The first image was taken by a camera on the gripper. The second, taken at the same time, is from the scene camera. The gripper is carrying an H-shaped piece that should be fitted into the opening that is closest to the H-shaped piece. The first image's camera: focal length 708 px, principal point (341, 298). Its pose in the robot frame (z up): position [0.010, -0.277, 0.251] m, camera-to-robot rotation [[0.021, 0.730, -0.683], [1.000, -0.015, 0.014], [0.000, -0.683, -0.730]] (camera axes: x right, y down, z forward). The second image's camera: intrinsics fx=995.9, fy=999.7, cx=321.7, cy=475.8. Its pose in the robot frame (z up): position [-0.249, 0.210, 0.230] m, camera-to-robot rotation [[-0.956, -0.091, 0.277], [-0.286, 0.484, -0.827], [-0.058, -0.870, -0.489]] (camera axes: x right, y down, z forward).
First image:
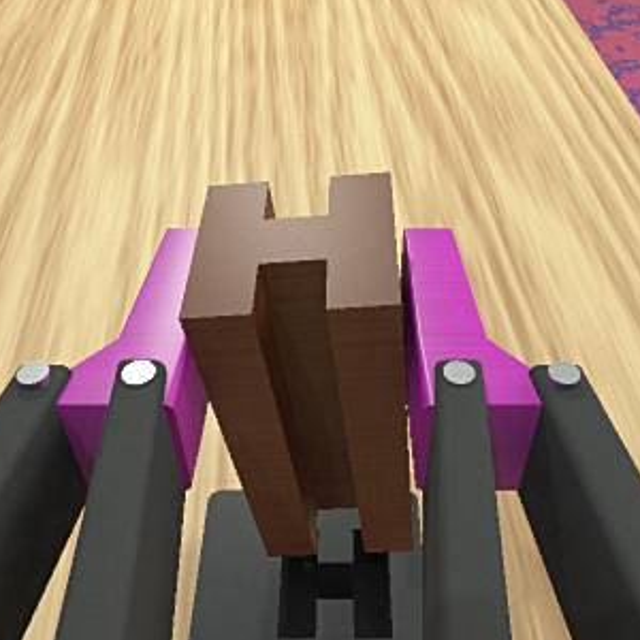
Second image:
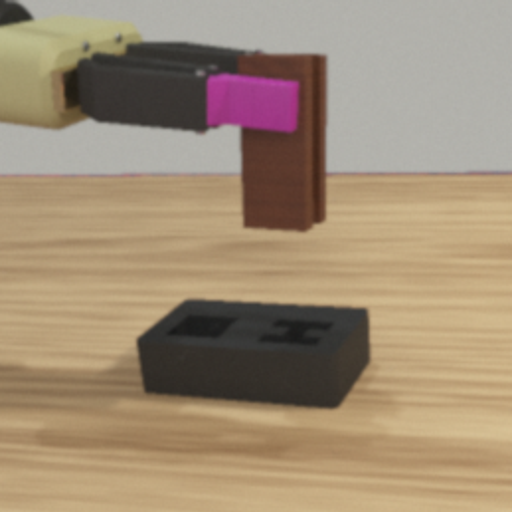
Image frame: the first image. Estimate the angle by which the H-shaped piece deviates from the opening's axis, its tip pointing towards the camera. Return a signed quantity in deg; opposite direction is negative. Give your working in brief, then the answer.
Tip at (340, 487)
50 mm back along its center line: (316, 357)
If it were straight, that would be at (340, 363)
The difference has a component of 6.6 px further from the camera
At about 4.02 px/mm, that's 6.6 / 4.02 = 1.6 mm
Its top leans asin(1.6 / 50) = 2° that way, so its tip points nearer to the camera
So: 2
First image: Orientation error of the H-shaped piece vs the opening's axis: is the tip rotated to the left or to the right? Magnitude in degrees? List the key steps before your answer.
Tip at (340, 487)
50 mm back along its center line: (316, 357)
If it were straight, that would be at (340, 363)
The difference has a component of 24.2 px to the left
At about 5.1 px/mm, that's 24.2 / 5.1 = 4.7 mm
Its top leans asin(4.7 / 50) = 5° that way, so its tip points to the right
So: 5° right
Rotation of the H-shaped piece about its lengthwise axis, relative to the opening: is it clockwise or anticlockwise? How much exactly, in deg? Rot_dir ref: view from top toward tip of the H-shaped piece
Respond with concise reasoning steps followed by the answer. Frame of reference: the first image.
Across its tip, its midline runs from (273, 491) to (409, 484)
Matched to the opening, that would run from (273, 491) to (409, 484)
So it's rolled about 0°
So: 0°
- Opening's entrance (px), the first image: (335, 580)
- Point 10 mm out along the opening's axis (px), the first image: (335, 567)
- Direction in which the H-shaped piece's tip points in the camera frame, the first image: [0.10, 0.70, 0.70]
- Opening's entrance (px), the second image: (295, 332)
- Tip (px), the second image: (285, 224)
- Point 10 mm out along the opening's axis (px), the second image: (294, 314)
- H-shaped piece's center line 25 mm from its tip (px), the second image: (284, 174)
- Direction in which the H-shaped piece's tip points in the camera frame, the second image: [0.00, 0.91, 0.42]
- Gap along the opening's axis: 60.0 mm
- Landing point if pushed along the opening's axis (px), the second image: (293, 333)
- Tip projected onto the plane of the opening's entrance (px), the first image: (340, 582)
